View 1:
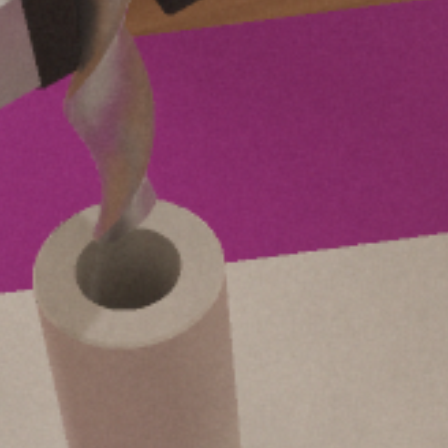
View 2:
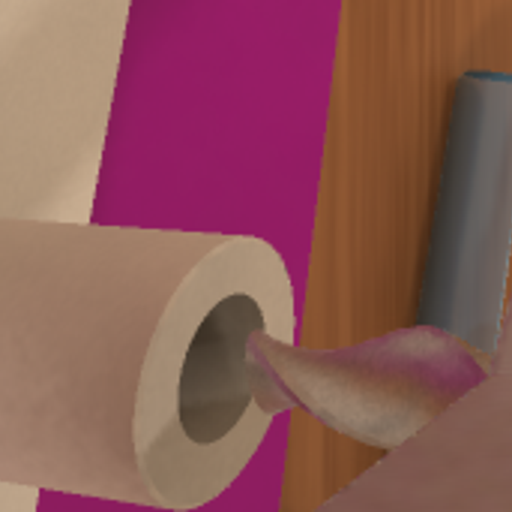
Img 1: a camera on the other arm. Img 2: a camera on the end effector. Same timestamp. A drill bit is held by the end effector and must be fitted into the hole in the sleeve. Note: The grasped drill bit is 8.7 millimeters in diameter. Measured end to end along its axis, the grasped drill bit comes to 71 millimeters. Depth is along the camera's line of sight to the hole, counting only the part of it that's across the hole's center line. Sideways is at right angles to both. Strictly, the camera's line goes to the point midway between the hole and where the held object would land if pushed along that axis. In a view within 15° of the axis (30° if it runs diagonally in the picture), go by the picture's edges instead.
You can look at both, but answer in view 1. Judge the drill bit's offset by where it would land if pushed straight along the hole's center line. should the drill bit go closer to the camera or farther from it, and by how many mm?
closer to the camera, 1.9 mm

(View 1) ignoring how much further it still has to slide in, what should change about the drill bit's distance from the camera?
make it closer

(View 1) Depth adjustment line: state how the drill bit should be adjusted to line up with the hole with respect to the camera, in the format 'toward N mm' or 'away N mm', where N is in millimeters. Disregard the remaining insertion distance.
toward 1.9 mm

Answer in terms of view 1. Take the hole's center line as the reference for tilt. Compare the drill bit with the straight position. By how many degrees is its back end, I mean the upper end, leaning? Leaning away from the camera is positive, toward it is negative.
-2°

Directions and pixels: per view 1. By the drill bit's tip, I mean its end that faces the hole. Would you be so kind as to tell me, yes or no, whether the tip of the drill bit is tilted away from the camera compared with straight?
Yes
